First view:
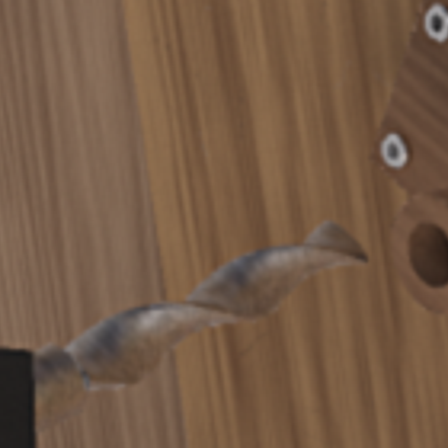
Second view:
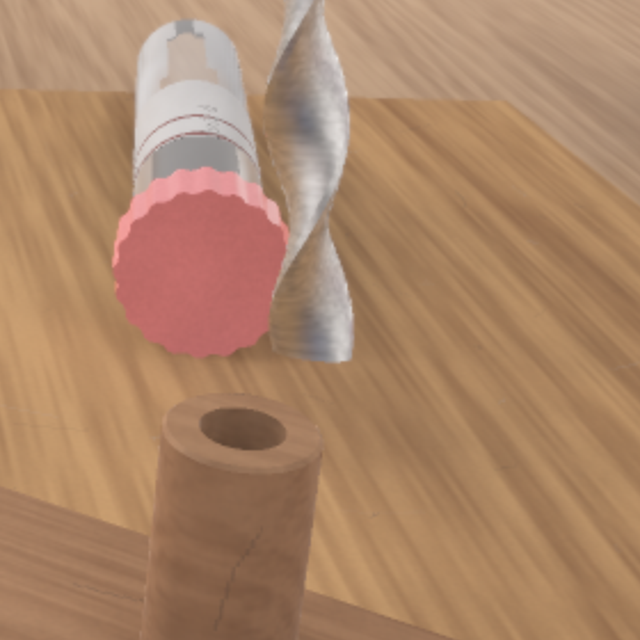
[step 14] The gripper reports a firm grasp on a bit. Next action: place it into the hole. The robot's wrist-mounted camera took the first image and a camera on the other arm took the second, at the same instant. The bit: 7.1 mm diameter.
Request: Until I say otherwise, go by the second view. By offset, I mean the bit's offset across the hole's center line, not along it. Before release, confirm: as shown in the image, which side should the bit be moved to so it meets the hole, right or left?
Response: Left
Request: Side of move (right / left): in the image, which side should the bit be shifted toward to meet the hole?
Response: Left
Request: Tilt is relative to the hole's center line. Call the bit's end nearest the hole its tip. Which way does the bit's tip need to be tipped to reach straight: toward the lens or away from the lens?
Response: Away from the lens, by 6°.
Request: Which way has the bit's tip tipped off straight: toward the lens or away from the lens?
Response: Toward the lens, by 6°.
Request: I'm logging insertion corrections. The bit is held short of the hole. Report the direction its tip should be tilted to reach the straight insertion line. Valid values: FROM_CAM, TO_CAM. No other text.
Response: FROM_CAM
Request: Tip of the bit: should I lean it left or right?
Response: Left.
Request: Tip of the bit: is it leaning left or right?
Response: Right.
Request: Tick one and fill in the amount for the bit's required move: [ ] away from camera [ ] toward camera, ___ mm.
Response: Away from camera, 1.5 mm
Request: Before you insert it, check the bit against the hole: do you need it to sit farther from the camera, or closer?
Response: Farther
